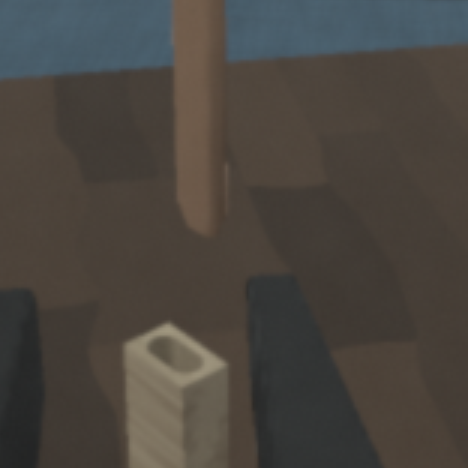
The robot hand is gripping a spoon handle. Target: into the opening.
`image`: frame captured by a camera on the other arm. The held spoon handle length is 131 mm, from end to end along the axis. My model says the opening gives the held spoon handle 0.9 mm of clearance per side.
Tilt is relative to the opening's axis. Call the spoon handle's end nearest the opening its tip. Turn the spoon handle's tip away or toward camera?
away
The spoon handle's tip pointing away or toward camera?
toward
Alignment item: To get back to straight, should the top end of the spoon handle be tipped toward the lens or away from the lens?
The top end should be tipped 2° toward the lens.
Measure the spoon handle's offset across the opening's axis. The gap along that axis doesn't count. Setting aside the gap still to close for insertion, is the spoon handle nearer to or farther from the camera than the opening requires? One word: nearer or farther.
nearer
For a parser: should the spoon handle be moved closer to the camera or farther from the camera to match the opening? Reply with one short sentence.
It should be moved farther from the camera.
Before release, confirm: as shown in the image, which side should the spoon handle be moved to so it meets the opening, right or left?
Left
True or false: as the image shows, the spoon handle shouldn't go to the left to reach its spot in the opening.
False
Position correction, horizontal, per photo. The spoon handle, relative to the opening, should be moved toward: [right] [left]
Left
